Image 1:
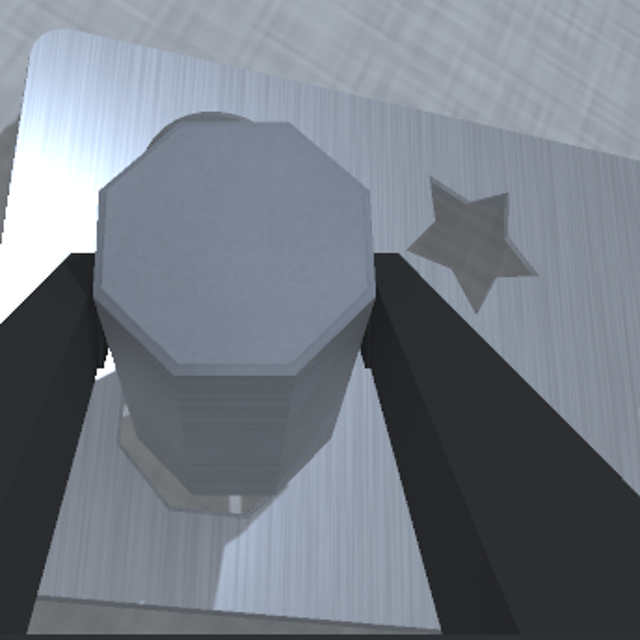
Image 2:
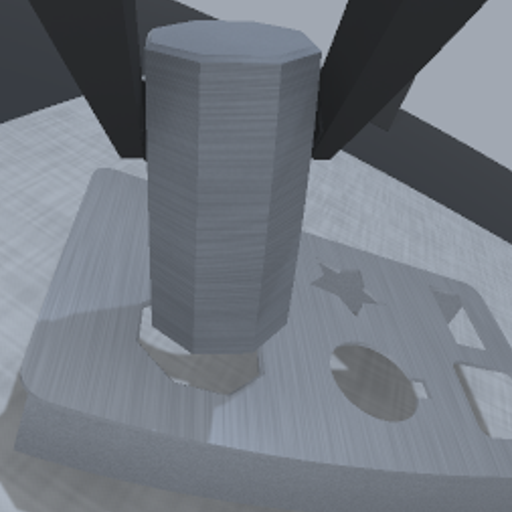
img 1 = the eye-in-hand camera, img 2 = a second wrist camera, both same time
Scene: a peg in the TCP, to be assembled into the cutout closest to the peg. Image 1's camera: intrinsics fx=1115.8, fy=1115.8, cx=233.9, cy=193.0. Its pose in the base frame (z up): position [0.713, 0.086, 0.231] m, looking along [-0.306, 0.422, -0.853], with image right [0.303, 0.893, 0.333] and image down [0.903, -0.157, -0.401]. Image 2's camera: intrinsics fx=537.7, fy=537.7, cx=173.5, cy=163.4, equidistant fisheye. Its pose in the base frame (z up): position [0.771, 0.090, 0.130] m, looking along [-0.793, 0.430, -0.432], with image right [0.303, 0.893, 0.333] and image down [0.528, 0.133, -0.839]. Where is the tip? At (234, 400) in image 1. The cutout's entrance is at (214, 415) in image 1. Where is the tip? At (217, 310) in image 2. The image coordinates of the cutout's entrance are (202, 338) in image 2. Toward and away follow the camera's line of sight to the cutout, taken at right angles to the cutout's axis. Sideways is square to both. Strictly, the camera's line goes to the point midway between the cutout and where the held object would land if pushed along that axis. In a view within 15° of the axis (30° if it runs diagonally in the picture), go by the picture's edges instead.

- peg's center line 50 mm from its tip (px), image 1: (234, 304)
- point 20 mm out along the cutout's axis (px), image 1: (250, 389)
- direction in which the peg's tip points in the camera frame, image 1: [0.00, 0.44, 0.90]
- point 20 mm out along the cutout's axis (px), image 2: (230, 288)
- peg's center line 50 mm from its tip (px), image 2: (227, 138)
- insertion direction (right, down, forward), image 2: [-0.33, 0.84, 0.43]
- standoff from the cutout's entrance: 12 mm
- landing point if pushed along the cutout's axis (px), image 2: (202, 338)
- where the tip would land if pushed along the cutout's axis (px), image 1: (214, 415)
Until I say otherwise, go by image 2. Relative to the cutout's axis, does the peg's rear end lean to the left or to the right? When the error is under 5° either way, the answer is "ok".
left
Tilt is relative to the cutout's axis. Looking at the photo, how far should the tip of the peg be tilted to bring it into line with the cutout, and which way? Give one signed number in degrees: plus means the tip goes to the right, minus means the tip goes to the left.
-18°
